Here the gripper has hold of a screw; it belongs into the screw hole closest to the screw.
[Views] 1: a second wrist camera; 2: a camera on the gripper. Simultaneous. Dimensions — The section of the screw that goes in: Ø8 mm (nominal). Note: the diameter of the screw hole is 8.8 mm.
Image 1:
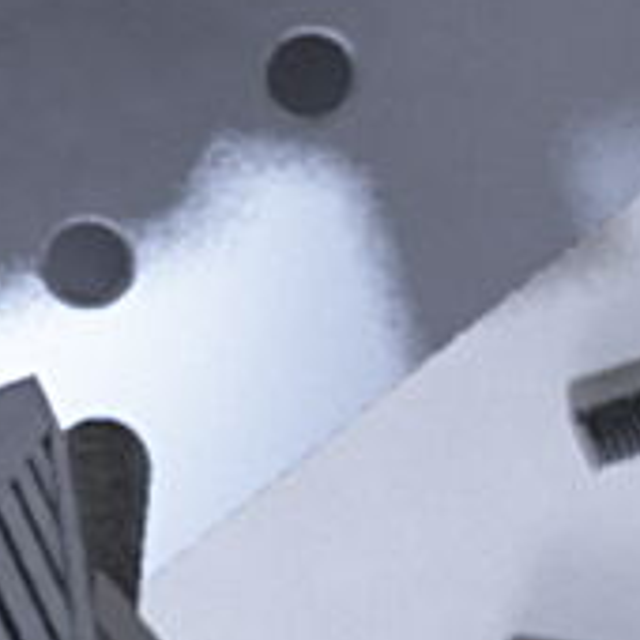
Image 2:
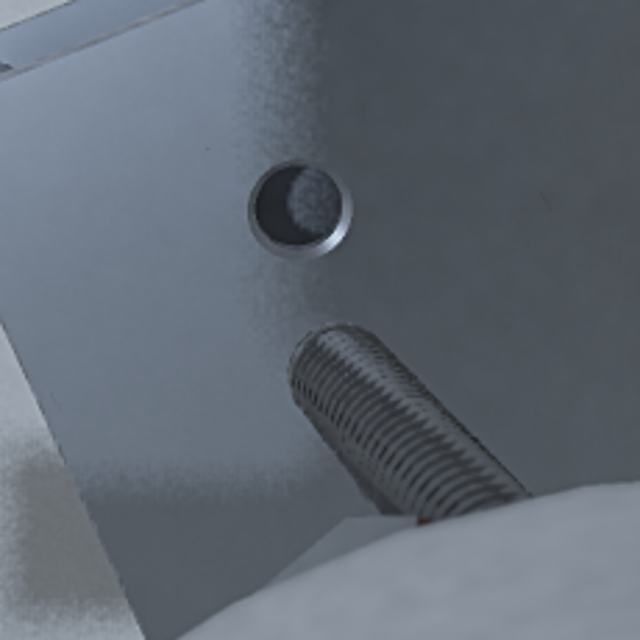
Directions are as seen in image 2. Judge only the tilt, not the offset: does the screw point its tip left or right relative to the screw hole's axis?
Left
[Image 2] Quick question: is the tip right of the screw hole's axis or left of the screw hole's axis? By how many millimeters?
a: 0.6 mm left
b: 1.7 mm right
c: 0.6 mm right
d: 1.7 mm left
d
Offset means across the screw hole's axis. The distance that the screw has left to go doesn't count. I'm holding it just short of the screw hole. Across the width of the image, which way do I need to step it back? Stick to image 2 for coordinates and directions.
To the right.
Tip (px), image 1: [101, 464]
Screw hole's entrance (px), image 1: [88, 264]
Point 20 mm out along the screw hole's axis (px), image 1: [88, 337]
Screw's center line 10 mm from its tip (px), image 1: [92, 507]
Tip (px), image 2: [335, 369]
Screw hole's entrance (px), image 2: [299, 210]
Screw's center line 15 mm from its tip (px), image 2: [402, 446]
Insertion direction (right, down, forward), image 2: [-0.13, -0.19, 0.97]
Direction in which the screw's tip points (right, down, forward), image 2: [-0.31, -0.18, 0.93]
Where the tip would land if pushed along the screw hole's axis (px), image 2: [282, 214]
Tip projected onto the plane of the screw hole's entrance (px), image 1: [97, 277]
